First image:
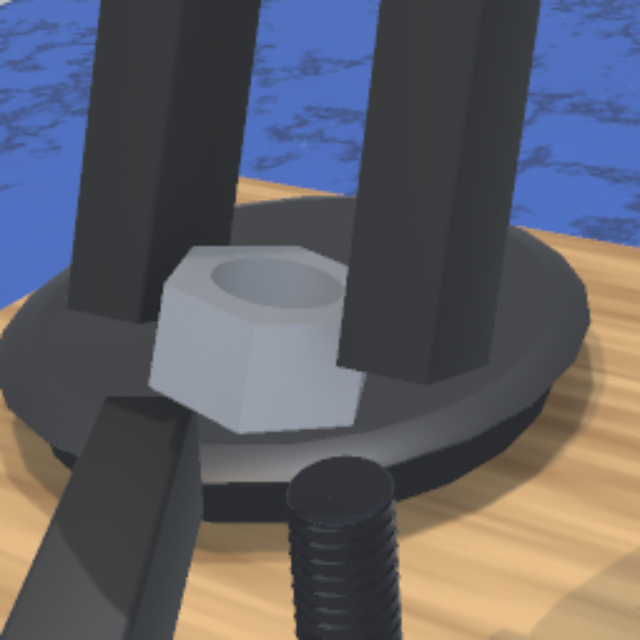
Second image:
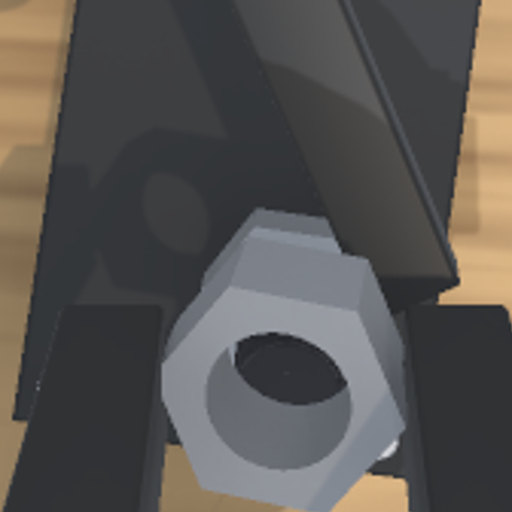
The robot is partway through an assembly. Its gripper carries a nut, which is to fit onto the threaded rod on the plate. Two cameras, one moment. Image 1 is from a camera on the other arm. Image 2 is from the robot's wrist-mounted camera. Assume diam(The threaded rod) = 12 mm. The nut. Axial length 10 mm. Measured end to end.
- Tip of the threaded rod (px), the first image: (340, 485)
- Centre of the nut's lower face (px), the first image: (261, 382)
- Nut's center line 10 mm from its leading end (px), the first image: (277, 283)
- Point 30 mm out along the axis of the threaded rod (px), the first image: (323, 224)
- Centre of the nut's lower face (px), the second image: (294, 341)
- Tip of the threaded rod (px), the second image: (287, 399)
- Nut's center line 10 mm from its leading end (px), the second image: (278, 400)
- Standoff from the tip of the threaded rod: 19 mm
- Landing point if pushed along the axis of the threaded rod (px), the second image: (292, 283)
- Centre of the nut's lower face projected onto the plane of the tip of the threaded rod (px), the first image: (274, 553)

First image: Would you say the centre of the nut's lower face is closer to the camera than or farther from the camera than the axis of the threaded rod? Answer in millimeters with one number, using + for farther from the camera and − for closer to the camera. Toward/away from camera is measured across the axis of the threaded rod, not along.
-10

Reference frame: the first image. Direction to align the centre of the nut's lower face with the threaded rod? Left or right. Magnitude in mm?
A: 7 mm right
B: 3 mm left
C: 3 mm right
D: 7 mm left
A

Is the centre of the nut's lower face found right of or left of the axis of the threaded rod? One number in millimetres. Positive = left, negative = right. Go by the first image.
7

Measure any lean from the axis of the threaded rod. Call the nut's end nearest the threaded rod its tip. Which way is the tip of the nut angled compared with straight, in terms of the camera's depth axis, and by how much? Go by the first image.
Toward the camera, 4.3°

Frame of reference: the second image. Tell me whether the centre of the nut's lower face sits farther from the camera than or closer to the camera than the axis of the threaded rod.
Closer

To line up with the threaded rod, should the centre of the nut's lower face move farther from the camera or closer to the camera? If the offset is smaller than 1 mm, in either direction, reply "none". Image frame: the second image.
Farther
